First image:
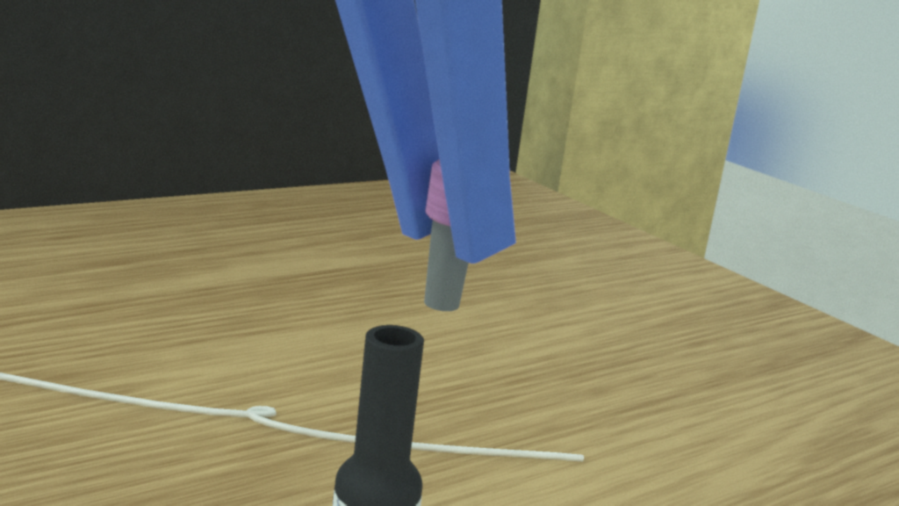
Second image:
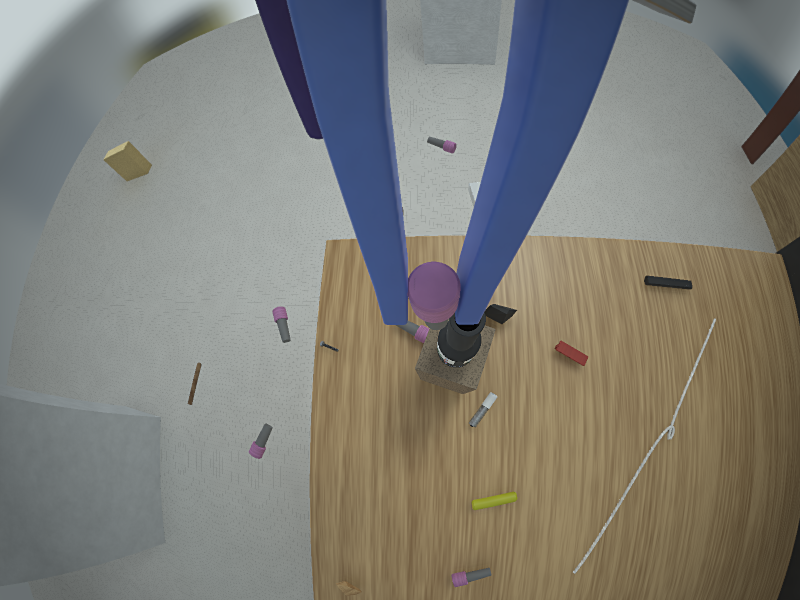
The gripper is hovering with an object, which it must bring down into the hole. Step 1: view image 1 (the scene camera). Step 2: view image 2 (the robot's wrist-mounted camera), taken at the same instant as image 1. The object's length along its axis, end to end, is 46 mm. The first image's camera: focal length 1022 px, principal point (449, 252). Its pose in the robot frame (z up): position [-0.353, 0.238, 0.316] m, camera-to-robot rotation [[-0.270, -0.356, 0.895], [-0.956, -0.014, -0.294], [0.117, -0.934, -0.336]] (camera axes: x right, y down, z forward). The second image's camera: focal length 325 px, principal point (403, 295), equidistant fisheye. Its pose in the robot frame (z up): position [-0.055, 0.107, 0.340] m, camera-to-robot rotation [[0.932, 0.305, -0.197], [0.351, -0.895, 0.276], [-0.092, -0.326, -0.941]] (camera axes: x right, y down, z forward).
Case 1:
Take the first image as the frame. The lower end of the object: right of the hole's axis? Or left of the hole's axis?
Right
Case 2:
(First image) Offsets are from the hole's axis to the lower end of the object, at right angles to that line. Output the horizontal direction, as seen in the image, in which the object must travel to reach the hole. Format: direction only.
left
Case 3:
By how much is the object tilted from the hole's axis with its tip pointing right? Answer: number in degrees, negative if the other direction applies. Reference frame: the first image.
-1.7
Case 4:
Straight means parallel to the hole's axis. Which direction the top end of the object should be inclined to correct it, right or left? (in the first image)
It should be inclined to the left.
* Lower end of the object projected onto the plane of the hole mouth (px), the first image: (435, 355)
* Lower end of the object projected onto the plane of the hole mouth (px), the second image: (436, 327)
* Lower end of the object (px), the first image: (441, 303)
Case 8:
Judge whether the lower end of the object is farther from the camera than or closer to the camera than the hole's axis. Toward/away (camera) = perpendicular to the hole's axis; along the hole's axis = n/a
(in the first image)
Closer
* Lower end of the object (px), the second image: (436, 318)
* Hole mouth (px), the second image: (467, 318)
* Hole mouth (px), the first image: (395, 336)
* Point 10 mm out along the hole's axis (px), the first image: (398, 309)
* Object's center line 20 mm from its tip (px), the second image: (435, 306)
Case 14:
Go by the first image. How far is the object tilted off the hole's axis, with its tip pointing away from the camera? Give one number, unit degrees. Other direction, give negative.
0.8
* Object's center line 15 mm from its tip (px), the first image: (448, 260)
